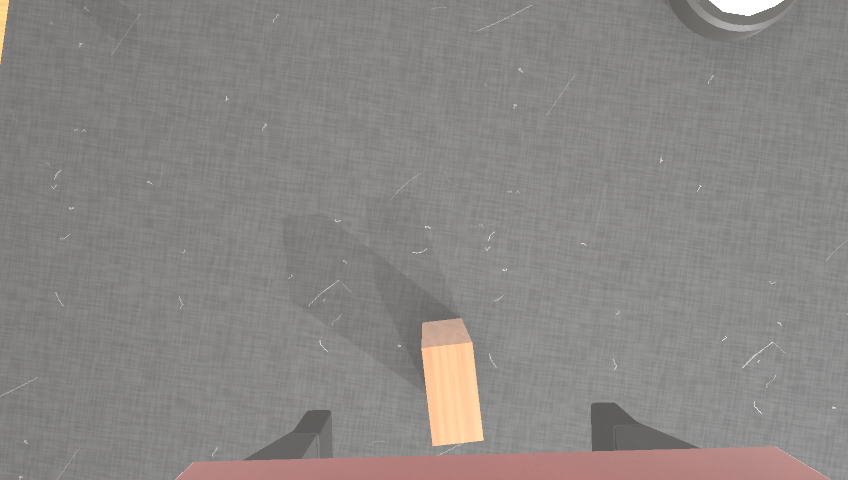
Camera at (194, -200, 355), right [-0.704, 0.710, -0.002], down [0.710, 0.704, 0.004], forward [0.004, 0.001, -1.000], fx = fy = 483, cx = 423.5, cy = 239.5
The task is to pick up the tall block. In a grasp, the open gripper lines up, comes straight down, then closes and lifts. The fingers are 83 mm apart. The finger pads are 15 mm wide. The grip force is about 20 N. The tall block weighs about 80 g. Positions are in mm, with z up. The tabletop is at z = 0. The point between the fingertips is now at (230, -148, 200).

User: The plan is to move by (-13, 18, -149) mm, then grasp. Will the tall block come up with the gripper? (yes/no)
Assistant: yes

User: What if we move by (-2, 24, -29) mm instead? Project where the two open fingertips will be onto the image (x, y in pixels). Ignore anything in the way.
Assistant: (394, 448) and (612, 442)

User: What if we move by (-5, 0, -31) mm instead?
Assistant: (356, 396) and (571, 390)

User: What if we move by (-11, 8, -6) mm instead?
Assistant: (375, 424) and (624, 417)

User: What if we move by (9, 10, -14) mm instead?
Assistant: (342, 457) and (579, 451)

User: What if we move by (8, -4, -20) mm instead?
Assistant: (319, 424) and (549, 418)

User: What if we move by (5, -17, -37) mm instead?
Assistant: (311, 377) and (520, 371)

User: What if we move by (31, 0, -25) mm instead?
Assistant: (287, 468) and (510, 462)
